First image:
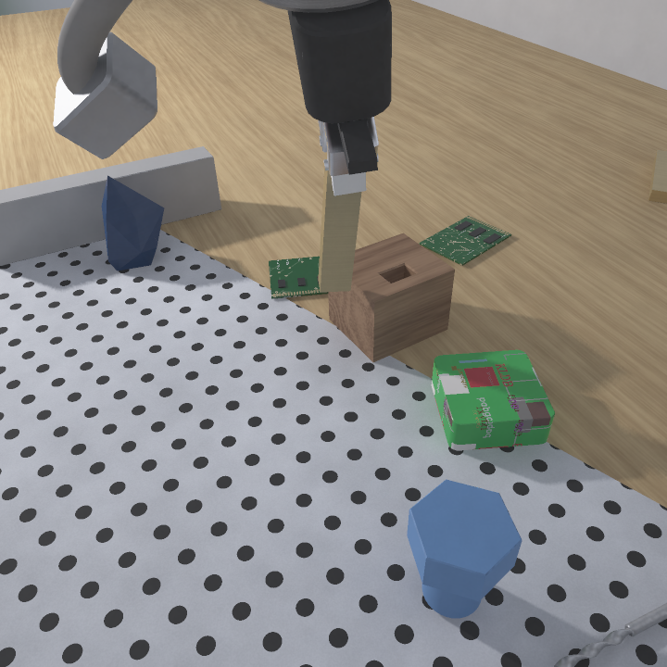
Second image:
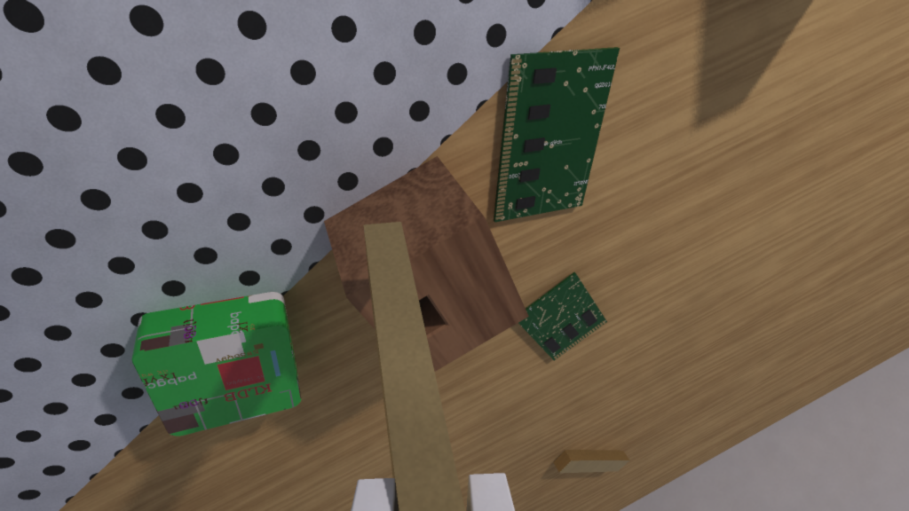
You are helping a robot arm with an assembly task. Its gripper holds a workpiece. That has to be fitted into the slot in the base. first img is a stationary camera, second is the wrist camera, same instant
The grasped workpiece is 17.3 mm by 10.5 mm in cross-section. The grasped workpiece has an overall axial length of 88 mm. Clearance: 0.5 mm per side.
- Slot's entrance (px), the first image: [398, 272]
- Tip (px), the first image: [334, 285]
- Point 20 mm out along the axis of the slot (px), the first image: [399, 243]
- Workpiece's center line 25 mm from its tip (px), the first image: [337, 251]
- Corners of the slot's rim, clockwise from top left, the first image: [379, 273], [404, 263], [416, 272], [391, 282]
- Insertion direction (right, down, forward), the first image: [0.02, 0.77, 0.64]
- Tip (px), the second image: [383, 246]
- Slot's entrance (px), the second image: [423, 320]
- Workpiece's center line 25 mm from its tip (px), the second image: [394, 309]
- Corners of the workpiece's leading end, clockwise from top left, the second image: [363, 224], [401, 220], [402, 265], [367, 269]
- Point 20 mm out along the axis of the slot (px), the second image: [442, 361]
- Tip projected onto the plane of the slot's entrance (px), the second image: [379, 237]
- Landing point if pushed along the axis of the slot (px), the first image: [334, 292]
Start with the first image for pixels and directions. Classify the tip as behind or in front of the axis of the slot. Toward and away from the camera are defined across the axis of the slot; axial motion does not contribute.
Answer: In front
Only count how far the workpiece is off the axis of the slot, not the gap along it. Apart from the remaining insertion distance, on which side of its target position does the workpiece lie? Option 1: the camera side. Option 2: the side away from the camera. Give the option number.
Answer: 1
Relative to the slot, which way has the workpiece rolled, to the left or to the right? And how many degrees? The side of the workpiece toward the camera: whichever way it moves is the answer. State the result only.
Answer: 24° left
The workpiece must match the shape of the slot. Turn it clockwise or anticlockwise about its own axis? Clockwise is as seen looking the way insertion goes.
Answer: Anticlockwise
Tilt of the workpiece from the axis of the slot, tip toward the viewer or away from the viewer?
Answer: Away
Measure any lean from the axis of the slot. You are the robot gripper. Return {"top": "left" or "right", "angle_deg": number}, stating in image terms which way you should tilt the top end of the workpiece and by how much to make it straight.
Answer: {"top": "left", "angle_deg": 5}
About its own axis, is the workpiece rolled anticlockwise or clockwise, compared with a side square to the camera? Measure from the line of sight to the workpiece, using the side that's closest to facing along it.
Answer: Anticlockwise
